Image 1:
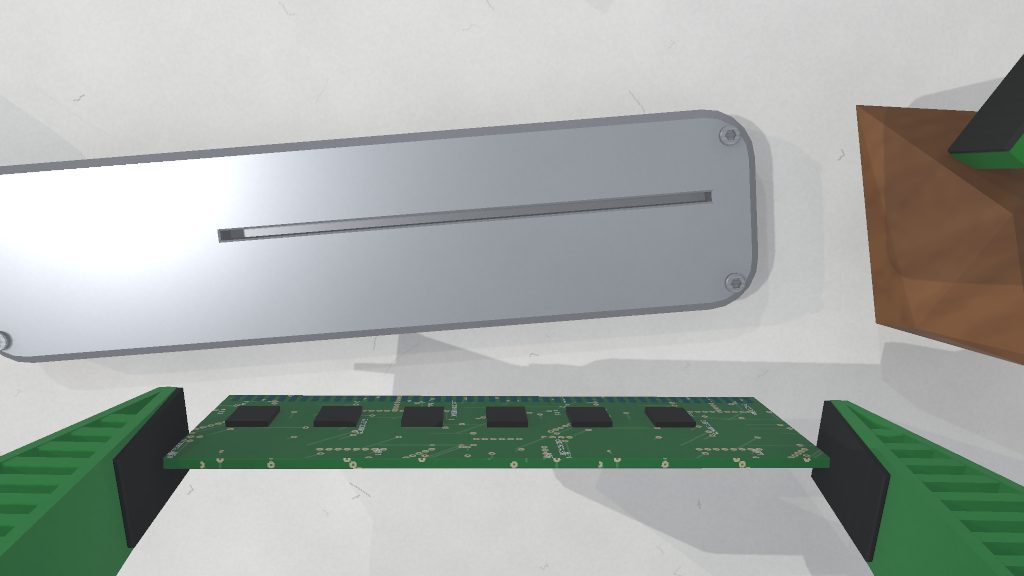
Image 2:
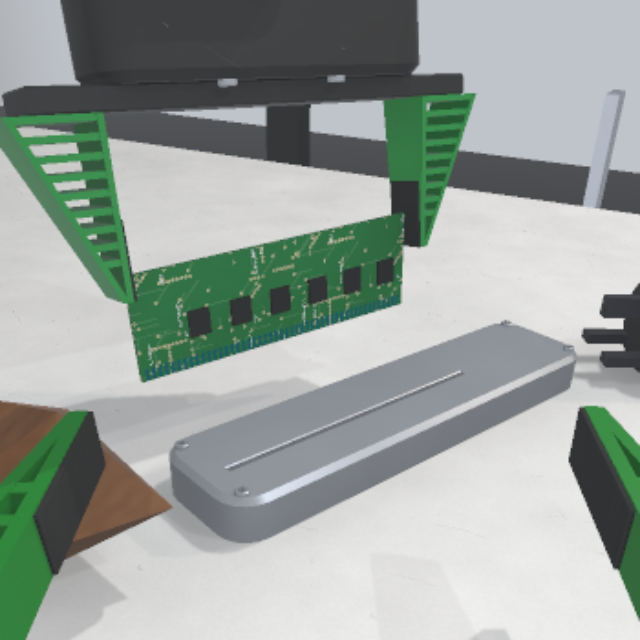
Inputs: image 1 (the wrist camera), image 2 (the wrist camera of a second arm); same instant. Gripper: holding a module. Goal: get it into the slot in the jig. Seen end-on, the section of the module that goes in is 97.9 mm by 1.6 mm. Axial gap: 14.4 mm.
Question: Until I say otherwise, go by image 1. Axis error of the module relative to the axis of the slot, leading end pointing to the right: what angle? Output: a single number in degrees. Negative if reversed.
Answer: -3

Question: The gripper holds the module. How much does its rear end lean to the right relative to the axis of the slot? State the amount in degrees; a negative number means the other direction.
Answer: 3

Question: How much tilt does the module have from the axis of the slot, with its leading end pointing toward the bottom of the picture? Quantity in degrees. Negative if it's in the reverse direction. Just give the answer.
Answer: 0

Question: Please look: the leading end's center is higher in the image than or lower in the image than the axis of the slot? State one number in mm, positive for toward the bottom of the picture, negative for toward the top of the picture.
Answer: 33.4

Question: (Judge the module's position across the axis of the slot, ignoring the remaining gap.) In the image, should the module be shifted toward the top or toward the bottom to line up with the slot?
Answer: Toward the top

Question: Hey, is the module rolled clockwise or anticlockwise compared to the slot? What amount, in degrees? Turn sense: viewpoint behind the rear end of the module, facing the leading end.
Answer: 6° clockwise

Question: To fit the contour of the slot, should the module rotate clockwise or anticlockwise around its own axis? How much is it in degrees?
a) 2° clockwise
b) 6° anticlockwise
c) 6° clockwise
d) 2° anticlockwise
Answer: b

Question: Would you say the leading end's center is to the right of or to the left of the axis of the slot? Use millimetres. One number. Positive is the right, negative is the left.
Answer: 6.4

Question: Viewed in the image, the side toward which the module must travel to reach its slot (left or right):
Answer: Left
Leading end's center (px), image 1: [496, 399]
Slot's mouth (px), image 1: [465, 216]
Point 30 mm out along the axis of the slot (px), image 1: [455, 227]
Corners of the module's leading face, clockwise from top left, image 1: [243, 394], [740, 396], [739, 404], [244, 403]
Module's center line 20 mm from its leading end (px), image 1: [501, 435]
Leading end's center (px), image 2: [283, 338]
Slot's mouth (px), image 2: [360, 414]
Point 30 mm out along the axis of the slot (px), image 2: [365, 323]
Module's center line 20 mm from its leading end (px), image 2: [280, 279]
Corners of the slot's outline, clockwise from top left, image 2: [233, 464], [456, 372], [461, 374], [237, 467]
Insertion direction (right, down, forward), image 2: [-0.04, 0.84, 0.54]
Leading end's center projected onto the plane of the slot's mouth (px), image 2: [283, 378]
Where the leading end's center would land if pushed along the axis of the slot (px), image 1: [497, 379]

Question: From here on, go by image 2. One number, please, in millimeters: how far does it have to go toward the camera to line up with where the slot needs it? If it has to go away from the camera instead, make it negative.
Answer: +23.0 mm

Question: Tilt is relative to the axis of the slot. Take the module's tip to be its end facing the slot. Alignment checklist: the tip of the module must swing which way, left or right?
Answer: left

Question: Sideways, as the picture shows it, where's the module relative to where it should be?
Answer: Too far left
